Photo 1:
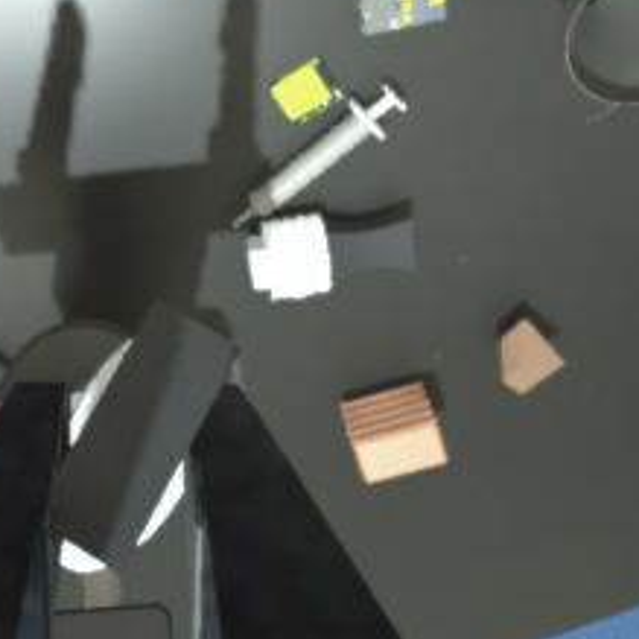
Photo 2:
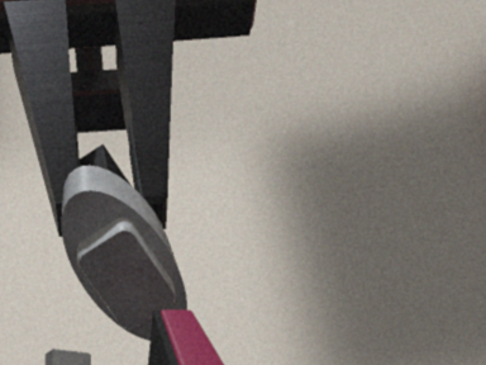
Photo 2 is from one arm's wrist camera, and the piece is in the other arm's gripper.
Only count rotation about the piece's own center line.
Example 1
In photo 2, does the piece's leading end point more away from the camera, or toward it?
toward
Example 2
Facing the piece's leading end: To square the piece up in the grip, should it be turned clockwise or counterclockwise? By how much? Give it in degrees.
29.8 deg clockwise
